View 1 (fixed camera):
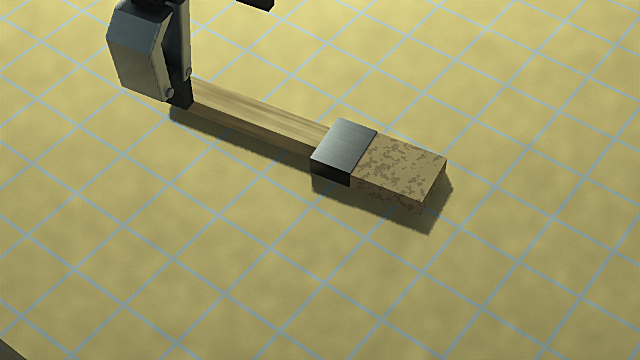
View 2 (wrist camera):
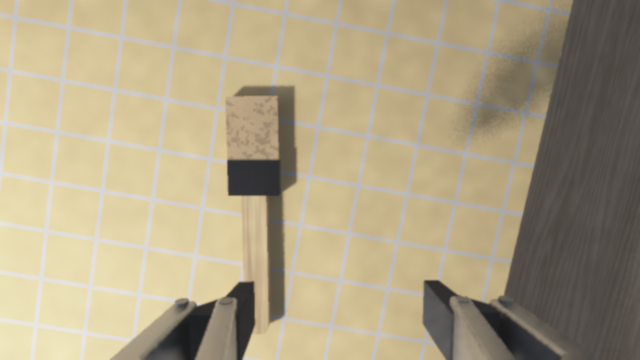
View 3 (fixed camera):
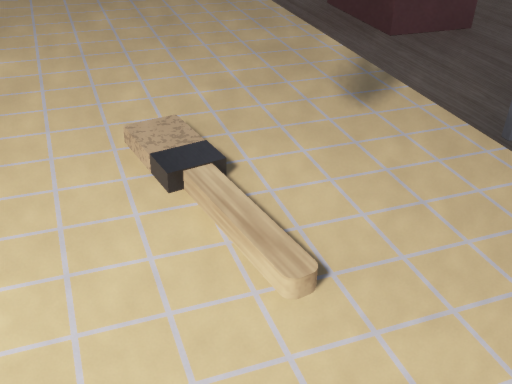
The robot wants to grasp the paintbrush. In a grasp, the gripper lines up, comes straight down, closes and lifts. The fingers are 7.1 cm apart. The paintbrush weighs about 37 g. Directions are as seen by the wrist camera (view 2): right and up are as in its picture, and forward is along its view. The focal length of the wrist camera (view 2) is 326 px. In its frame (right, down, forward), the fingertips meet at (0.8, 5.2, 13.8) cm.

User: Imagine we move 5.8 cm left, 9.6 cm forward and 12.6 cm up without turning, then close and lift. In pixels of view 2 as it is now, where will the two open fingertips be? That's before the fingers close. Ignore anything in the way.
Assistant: (201, 76) and (300, 76)

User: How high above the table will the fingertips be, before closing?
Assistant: 0.8 cm

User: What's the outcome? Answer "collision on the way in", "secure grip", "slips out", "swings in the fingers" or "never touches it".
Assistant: never touches it

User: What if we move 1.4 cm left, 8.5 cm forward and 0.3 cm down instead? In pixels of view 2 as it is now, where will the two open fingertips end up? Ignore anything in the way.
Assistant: (259, 260) and (363, 259)

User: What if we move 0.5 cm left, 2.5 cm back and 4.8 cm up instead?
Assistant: (225, 190) and (431, 190)

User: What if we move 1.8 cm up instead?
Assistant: (254, 259) and (423, 258)

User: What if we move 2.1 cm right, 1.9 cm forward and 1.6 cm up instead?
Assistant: (305, 255) and (452, 255)

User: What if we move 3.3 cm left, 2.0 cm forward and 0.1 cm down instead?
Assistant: (193, 290) and (340, 289)

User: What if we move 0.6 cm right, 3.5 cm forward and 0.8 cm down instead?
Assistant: (279, 293) and (413, 292)

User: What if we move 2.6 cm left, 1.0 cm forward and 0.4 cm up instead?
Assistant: (202, 285) and (359, 284)
